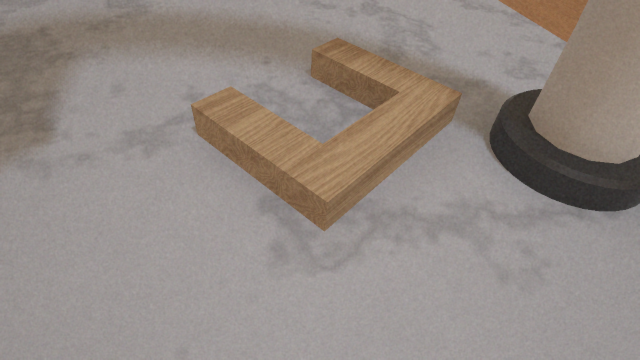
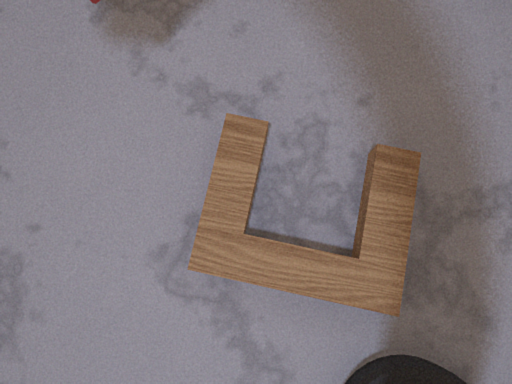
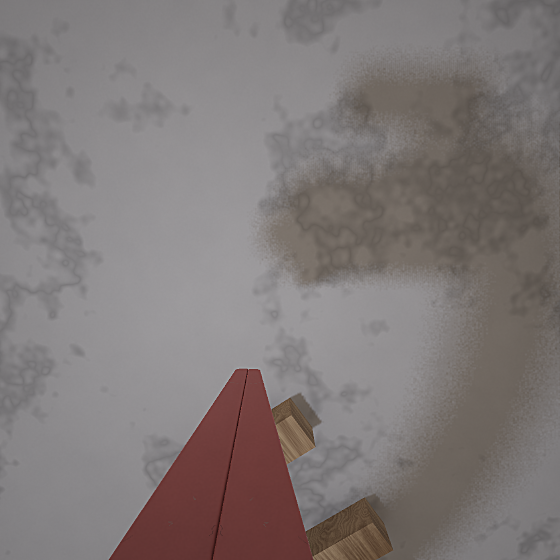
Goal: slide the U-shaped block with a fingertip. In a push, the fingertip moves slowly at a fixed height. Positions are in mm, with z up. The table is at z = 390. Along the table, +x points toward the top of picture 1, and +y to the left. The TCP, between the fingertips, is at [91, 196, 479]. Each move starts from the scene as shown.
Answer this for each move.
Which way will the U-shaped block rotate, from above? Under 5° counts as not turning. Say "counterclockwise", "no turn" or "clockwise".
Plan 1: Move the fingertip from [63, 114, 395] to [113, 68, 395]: no turn
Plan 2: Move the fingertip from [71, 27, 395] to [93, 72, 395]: clockwise
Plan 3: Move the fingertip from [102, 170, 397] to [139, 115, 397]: clockwise
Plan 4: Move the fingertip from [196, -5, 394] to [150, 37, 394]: no turn
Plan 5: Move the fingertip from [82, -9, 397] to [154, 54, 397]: counterclockwise
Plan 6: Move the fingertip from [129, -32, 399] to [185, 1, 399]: counterclockwise
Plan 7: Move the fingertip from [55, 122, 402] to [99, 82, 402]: no turn
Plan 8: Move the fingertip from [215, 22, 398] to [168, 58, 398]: counterclockwise
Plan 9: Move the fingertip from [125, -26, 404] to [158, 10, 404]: counterclockwise
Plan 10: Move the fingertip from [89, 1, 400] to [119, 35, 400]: no turn
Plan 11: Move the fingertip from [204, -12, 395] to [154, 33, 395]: no turn
